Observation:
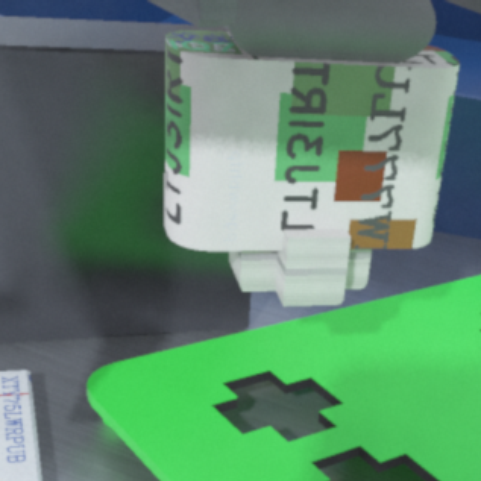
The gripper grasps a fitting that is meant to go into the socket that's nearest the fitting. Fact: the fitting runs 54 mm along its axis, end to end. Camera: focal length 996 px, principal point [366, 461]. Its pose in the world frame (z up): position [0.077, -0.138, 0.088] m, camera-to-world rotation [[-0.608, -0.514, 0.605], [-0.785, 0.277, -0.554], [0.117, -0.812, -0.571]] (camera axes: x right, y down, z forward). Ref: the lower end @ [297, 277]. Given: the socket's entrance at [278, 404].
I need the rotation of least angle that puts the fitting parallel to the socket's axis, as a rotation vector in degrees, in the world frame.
[0, 0, 0]

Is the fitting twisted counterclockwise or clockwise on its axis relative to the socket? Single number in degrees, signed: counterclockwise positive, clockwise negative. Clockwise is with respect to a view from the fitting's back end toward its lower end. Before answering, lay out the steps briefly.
Across its lower end, its midline runs from [237, 278] to [355, 276]
Matched to the socket, that would run from [245, 288] to [345, 267]
So it's rolled about 21° clockwise
So: -21

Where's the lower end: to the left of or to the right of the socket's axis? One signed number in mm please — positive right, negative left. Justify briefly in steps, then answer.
Lower end at [297, 277], socket at [278, 404]
Gap along the axis ≈ 23.4 mm
Pushed straight in, it lands at [285, 410]
Its miss has a component of 7.9 px right
Scale that way ≈ 6.19 px/mm
Offset = 7.9 / 6.19 = 1.3 mm
So: 1.3

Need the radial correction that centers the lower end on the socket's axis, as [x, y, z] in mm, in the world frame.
[2.1, 0.0, 0.0]

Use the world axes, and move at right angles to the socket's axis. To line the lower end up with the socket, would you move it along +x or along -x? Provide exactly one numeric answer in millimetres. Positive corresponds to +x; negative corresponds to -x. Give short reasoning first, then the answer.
Move right ≈ -1.3 mm, along [-0.59, -0.81, 0.00]
Move to the far side ≈ 1.7 mm, along [0.81, -0.59, 0.00]
x: -1.3 × -0.59 + 1.7 × 0.81 = 2.1 mm
So: 2.1

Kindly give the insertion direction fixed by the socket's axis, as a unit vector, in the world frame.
[0.00, 0.00, -1.00]

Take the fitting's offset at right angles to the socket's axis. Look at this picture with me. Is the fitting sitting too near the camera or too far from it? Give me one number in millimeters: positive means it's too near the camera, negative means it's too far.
+1.7 mm

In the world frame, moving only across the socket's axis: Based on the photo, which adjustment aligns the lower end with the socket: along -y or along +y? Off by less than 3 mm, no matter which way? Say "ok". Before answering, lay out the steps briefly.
Move right ≈ -1.3 mm, along [-0.59, -0.81, 0.00]
Move to the far side ≈ 1.7 mm, along [0.81, -0.59, 0.00]
y: -1.3 × -0.81 + 1.7 × -0.59 = 0.1 mm
So: ok

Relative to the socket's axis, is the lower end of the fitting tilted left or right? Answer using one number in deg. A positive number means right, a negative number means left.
0

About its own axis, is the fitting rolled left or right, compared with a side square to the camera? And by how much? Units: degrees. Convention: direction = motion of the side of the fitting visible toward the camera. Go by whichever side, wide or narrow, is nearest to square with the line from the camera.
Right, 16 degrees

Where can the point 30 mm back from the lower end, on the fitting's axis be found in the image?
[315, 67]

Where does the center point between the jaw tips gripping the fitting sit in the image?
[342, 9]

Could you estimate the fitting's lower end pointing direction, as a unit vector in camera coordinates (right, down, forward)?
[-0.12, 0.81, 0.57]

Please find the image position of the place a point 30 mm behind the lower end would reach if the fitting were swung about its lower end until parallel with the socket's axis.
[315, 67]

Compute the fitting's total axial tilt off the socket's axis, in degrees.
0 degrees
